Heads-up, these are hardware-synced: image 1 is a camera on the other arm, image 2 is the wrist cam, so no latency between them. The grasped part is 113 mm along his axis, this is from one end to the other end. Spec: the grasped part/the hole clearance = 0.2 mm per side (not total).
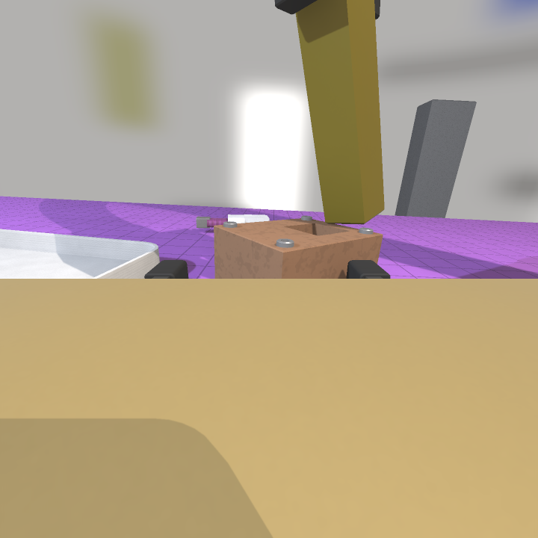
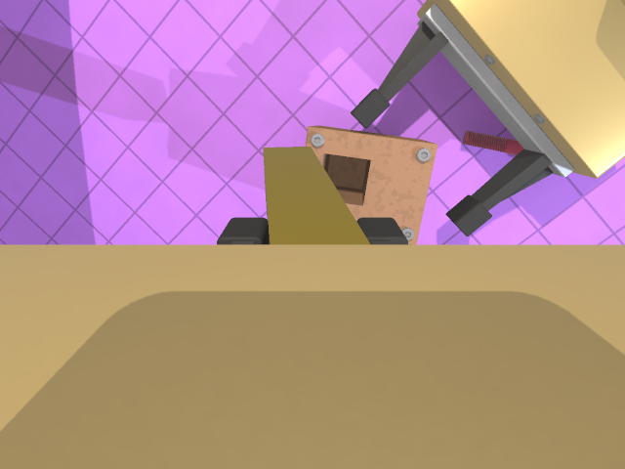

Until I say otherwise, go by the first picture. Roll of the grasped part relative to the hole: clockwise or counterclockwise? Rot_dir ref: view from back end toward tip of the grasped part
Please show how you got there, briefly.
Across its tip, its midline runs from [338, 217] to [373, 217]
Matched to the hole, that would run from [339, 217] to [371, 218]
So it's rolled about 8° counterclockwise
Final answer: Counterclockwise
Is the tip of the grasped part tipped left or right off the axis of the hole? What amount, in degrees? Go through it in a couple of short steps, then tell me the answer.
Tip at [354, 217]
50 mm back along its center line: [344, 108]
If it were straight, that would be at [372, 107]
The difference has a component of 27.9 px left
At about 2.31 px/mm, that's 27.9 / 2.31 = 12.1 mm
Its back end leans asin(12.1 / 50) = 14° that way, so its tip points right
Final answer: 14° right
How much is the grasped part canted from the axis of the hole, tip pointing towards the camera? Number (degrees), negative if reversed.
-8
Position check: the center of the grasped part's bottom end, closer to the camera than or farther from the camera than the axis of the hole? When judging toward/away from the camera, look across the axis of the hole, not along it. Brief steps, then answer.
Tip at [354, 217], hole at [316, 228]
Gap along the axis ≈ 3.8 mm
Pushed straight in, it lands at [353, 225]
Its miss has a component of 7.0 px farther from the camera
Scale that way ≈ 0.35 px/mm
Offset = 7.0 / 0.35 = 20.0 mm
Final answer: Farther
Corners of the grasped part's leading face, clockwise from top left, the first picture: [328, 223], [347, 212], [381, 211], [363, 224]
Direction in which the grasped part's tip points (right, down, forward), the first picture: [0.22, 0.89, 0.40]
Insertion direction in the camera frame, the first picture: [-0.05, 0.94, 0.35]
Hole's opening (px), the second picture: [343, 180]
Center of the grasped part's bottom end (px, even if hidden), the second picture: [287, 169]
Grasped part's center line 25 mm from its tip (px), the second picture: [291, 185]
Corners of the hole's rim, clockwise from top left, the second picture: [324, 153], [370, 160], [363, 206], [317, 199]
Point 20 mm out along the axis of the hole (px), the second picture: [342, 186]
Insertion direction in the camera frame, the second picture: [0.11, -0.27, 0.96]
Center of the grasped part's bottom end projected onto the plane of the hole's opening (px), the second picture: [288, 168]
